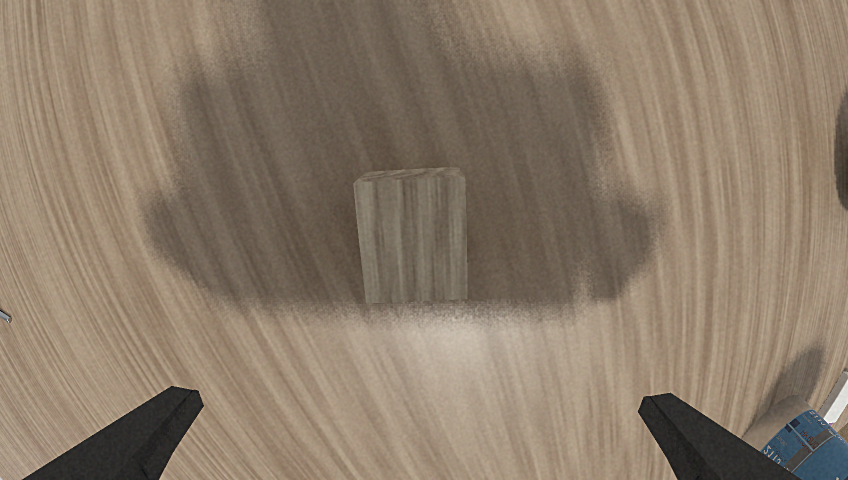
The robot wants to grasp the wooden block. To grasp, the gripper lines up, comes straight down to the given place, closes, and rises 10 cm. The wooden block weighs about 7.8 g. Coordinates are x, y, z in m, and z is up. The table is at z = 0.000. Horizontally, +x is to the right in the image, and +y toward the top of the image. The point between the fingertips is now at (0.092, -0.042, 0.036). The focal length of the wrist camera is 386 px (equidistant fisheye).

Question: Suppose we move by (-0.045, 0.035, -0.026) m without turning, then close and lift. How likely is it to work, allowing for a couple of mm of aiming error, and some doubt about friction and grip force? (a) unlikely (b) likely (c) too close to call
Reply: c

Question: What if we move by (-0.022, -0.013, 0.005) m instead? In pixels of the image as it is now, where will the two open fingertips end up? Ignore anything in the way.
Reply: (145, 430) and (555, 465)

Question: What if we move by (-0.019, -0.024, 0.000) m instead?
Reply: (176, 447) and (554, 474)

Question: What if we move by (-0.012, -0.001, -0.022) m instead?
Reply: (201, 350) and (569, 362)
